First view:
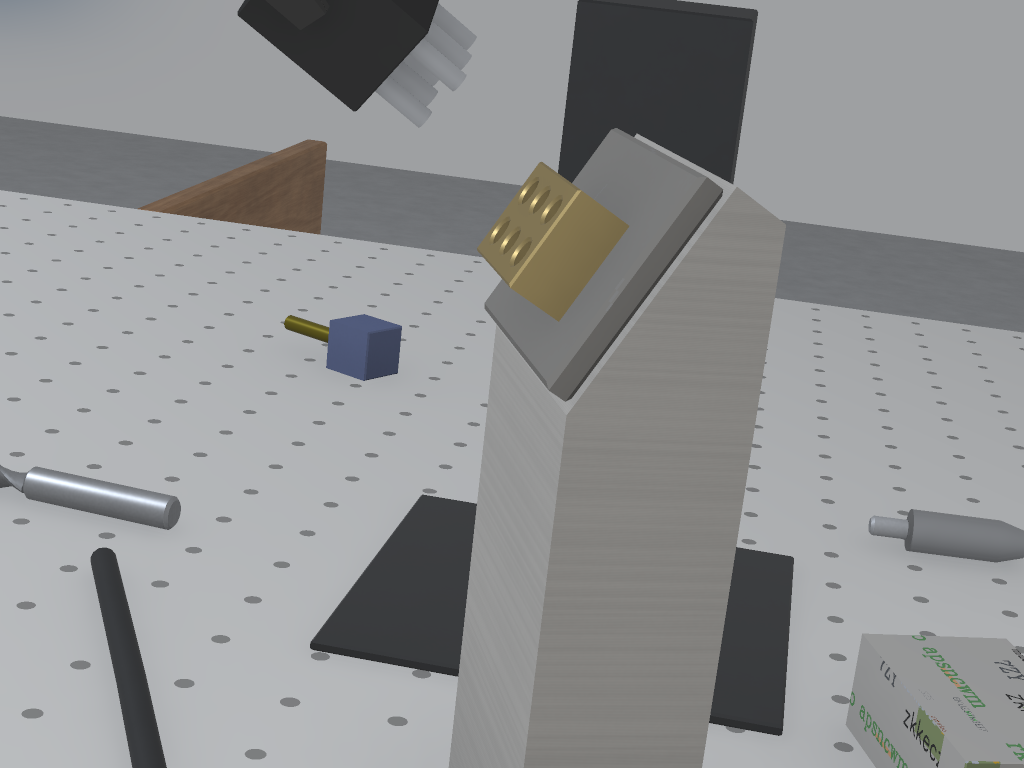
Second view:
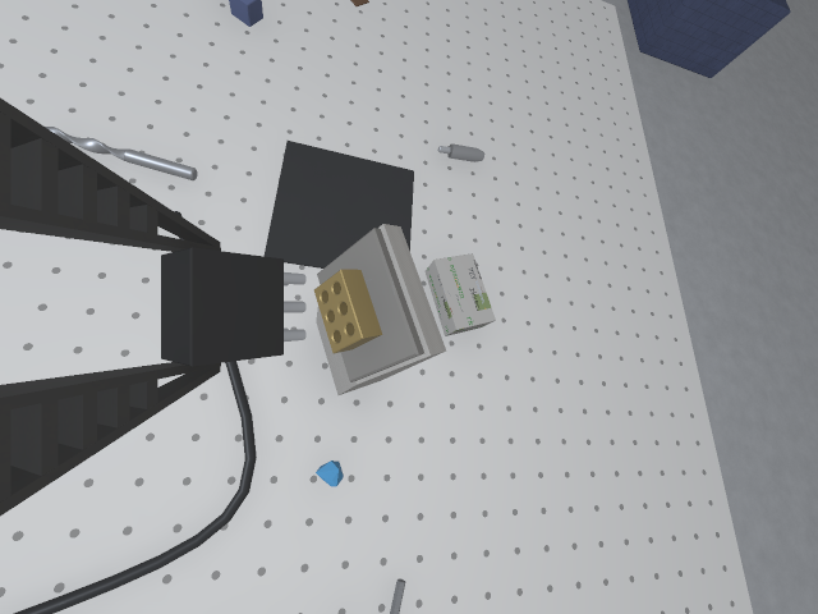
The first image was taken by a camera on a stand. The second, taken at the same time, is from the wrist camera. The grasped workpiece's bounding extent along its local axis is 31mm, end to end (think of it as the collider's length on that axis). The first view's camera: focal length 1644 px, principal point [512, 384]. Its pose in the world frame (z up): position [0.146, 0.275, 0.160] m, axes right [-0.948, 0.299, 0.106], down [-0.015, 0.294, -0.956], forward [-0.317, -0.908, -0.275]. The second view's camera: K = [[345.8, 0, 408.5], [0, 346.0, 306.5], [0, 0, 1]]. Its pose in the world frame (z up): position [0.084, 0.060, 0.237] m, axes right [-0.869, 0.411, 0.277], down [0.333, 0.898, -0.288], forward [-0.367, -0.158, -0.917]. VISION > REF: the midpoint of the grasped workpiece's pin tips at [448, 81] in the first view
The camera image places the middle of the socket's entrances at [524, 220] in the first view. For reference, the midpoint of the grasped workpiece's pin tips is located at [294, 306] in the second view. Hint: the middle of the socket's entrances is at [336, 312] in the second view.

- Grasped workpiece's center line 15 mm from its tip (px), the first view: [372, 16]
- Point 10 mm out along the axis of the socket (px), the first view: [475, 185]
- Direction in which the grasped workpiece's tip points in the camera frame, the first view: [0.75, 0.59, 0.31]
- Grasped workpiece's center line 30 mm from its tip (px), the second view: [180, 306]
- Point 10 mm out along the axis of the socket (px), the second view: [313, 314]
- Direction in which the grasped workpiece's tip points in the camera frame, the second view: [0.60, 0.00, 0.80]
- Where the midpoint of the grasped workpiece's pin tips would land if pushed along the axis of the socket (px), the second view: [353, 302]
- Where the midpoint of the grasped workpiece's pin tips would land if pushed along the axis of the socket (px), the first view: [564, 167]

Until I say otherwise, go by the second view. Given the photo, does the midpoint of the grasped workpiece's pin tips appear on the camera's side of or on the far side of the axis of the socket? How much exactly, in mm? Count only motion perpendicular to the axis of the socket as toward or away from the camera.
Camera's side, 10 mm

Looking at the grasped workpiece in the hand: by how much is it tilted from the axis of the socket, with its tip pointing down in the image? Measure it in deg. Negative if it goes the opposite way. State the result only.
4

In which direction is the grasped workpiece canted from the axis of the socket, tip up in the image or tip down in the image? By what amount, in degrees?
Down, 4 degrees

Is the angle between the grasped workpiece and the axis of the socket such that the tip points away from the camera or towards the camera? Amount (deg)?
Away, 3 degrees

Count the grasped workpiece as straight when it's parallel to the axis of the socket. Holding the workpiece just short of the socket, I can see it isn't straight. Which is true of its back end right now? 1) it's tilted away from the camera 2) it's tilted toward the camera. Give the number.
2

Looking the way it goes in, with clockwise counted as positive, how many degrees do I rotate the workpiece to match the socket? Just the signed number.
-22
